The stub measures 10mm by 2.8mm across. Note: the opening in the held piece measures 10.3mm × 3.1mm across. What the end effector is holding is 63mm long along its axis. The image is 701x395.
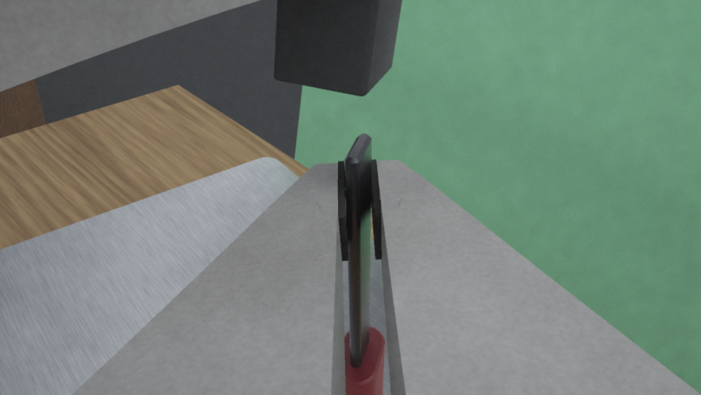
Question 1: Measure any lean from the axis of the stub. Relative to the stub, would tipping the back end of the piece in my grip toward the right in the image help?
No
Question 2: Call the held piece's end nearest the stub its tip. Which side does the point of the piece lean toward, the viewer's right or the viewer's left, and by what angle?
The viewer's left, 8°
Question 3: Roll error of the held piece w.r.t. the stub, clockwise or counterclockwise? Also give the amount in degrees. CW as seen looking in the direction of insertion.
Counterclockwise, 1°
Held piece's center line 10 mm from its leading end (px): (344, 8)
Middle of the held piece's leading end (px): (338, 73)
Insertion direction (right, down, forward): [0.02, 0.80, 0.60]
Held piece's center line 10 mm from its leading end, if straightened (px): (335, 9)
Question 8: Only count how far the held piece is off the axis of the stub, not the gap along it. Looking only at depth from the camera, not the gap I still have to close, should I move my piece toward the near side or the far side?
Toward the near side.
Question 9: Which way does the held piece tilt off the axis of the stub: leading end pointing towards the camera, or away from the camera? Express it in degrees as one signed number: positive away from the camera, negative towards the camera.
-9
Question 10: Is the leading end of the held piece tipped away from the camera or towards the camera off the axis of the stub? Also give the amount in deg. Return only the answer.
Towards, 9°
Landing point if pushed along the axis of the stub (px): (340, 140)
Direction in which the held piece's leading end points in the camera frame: [-0.12, 0.87, 0.47]
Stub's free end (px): (358, 145)
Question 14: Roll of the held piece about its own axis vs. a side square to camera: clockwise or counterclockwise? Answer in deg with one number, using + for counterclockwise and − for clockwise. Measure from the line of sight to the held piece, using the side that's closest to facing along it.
-15
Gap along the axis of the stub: 13 mm
